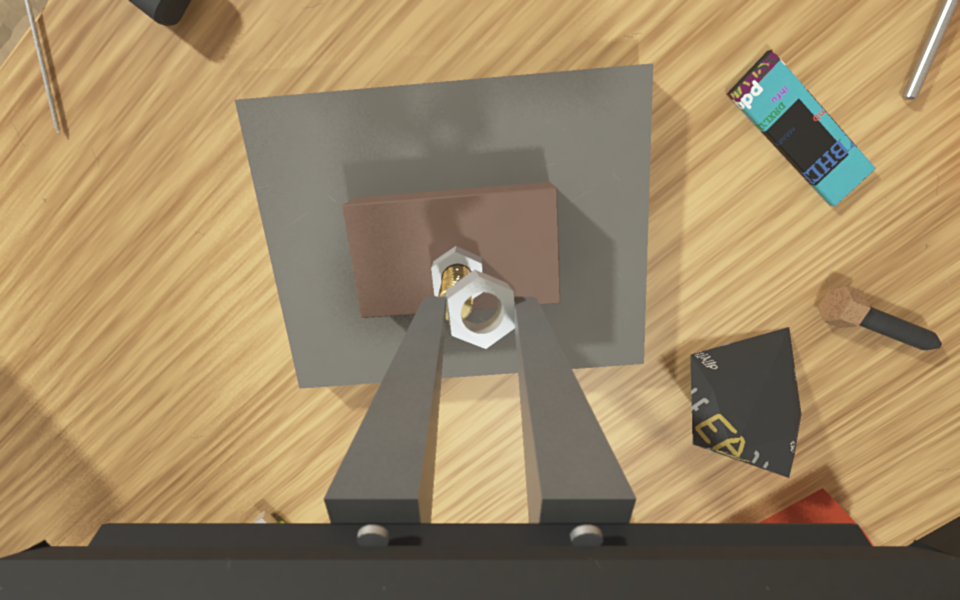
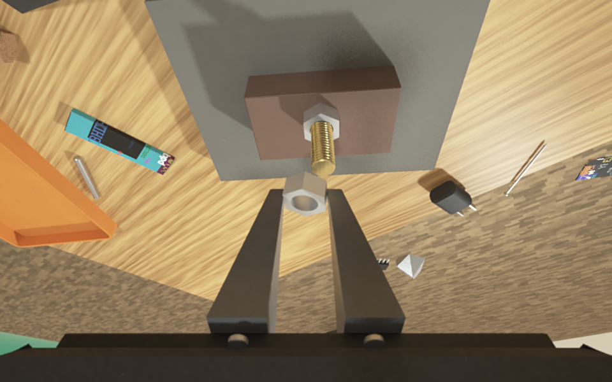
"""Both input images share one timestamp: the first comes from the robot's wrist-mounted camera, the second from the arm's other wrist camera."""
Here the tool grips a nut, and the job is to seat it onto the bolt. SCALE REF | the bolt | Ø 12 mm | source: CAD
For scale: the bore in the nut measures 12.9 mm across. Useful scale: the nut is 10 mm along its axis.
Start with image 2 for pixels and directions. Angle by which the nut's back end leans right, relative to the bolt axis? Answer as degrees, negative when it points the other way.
-8
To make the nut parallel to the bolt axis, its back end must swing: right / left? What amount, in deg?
right, 8 deg
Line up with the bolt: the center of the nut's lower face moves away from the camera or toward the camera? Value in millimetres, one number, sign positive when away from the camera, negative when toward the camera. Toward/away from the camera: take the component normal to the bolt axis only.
-3.2
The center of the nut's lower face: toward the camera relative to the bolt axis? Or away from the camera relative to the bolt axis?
away
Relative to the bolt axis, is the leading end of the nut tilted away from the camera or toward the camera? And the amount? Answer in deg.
toward, 3 deg
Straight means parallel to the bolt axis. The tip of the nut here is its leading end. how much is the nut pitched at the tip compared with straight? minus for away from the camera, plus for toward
+3°
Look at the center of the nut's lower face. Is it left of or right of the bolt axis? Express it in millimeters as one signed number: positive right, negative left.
-8.0
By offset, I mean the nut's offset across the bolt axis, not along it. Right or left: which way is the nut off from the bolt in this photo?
It's off to the left.
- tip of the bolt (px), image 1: x=454, y=305
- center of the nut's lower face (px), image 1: x=477, y=303
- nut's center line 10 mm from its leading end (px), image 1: x=482, y=313
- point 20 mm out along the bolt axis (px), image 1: x=450, y=328
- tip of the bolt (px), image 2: x=323, y=168
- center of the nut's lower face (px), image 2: x=307, y=186
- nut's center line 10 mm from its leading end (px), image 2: x=304, y=203
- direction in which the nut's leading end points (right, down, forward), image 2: [0.14, -0.79, 0.59]
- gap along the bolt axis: 8.3 mm
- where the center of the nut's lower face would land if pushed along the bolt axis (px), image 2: x=307, y=173
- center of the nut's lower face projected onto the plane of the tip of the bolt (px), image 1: x=478, y=295
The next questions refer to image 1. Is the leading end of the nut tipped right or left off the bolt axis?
left
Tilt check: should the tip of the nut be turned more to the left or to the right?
right
